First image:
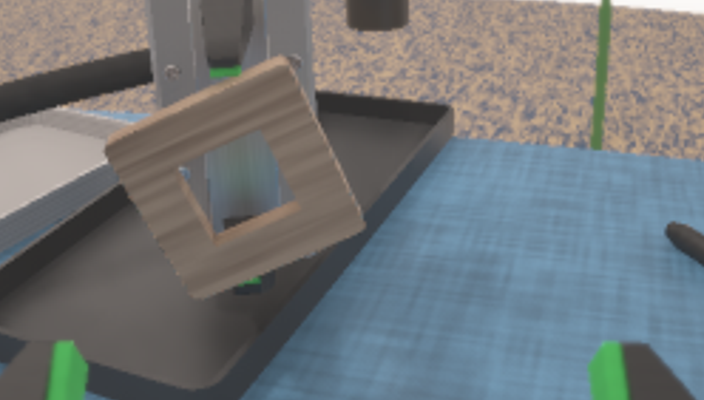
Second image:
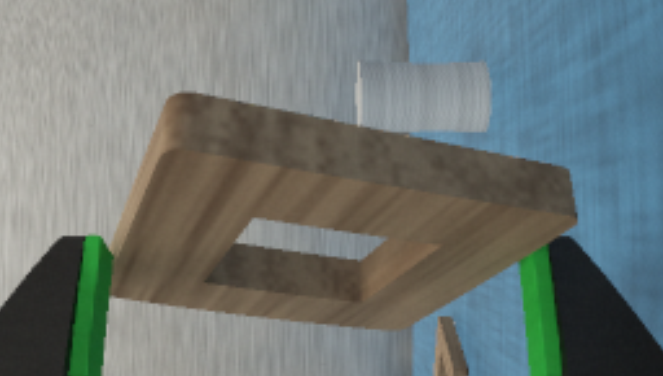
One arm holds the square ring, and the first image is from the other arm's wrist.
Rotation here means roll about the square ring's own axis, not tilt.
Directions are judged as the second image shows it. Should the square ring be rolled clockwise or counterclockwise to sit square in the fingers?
Counterclockwise
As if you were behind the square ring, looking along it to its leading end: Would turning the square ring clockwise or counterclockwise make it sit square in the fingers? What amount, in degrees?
Counterclockwise, 21°
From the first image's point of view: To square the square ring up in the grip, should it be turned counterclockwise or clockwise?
Clockwise
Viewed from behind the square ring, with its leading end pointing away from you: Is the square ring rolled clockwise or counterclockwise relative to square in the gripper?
Clockwise
